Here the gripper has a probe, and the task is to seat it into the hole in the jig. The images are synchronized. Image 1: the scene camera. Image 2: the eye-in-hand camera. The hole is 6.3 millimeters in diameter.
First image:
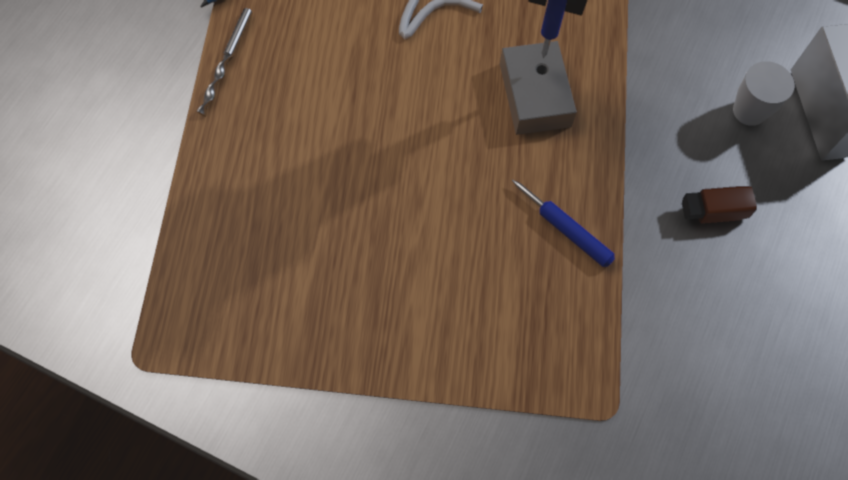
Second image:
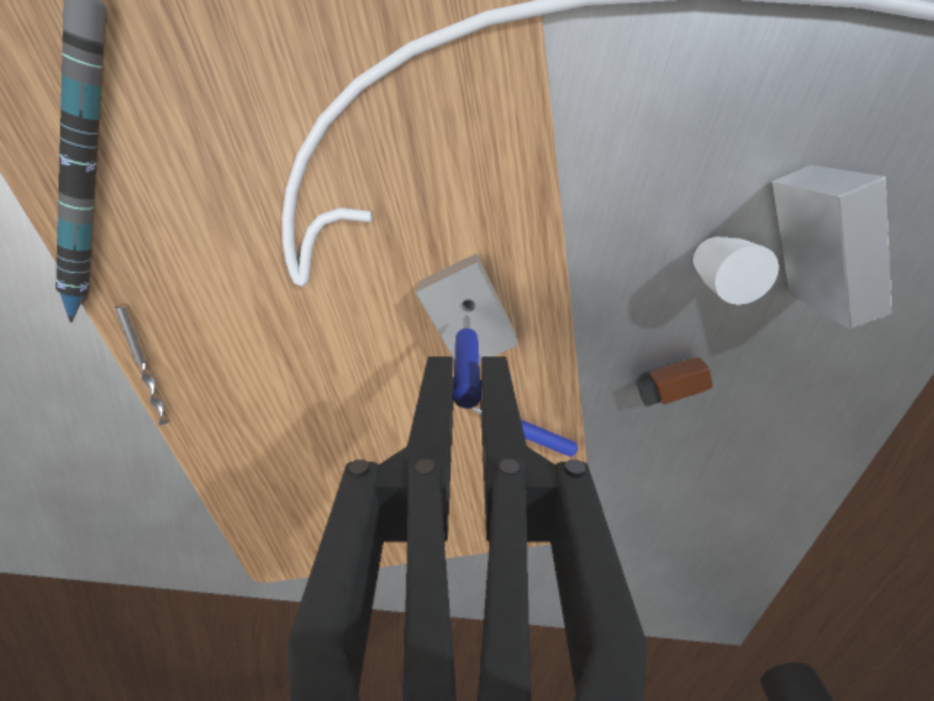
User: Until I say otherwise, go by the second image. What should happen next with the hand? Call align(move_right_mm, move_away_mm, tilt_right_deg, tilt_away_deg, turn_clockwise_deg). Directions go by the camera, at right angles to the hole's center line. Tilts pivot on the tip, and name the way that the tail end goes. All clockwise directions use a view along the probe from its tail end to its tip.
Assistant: align(0.8, 0.0, 0, -1, 0)
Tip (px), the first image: (543, 58)
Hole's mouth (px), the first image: (542, 69)
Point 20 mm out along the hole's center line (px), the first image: (547, 48)
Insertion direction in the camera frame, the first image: [-0.01, 0.38, 0.93]
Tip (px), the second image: (466, 315)
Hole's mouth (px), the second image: (468, 306)
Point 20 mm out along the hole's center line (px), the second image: (468, 324)
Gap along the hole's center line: 10.3 mm
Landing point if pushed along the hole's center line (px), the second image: (466, 306)
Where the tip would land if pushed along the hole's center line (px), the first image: (540, 68)
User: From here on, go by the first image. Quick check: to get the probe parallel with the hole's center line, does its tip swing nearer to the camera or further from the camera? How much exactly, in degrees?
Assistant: Nearer, 1°
